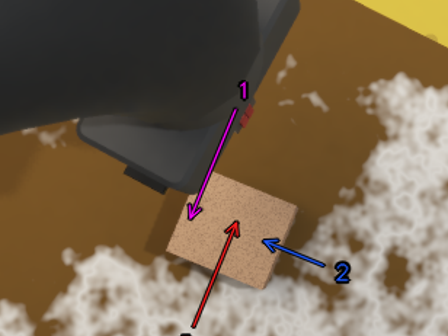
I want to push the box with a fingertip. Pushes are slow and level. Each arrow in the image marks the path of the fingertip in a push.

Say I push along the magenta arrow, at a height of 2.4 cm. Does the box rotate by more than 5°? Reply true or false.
true
